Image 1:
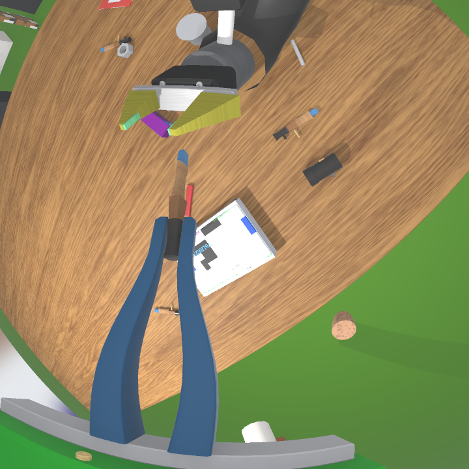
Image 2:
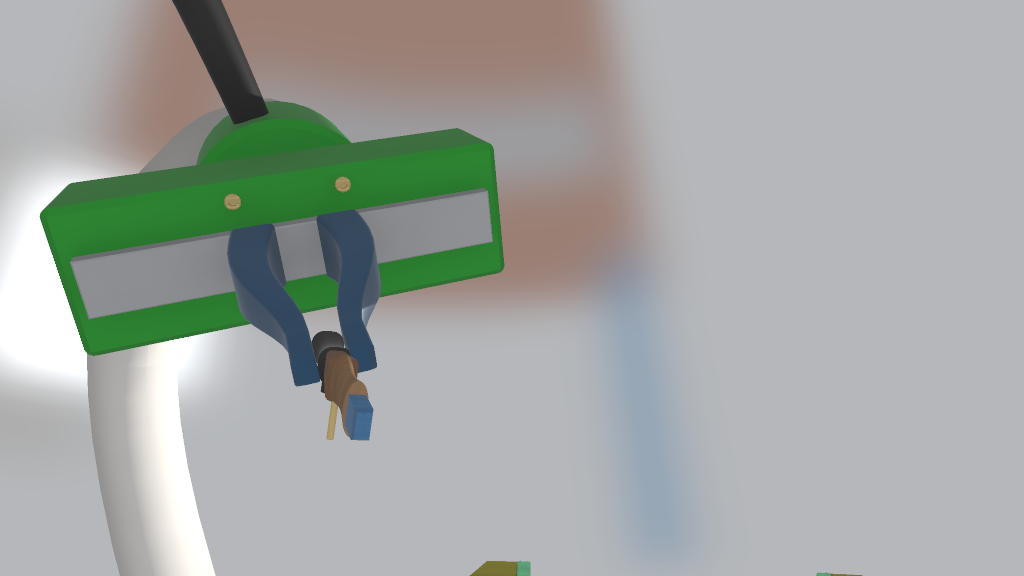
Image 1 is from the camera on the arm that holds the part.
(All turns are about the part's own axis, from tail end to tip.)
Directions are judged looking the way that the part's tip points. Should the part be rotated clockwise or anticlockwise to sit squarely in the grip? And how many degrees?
clockwise, 18°

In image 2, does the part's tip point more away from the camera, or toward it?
toward

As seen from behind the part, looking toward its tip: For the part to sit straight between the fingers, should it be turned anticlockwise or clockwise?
clockwise

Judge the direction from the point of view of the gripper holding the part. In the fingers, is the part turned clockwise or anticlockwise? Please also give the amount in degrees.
anticlockwise, 18°

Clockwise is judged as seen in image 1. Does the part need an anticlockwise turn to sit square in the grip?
no
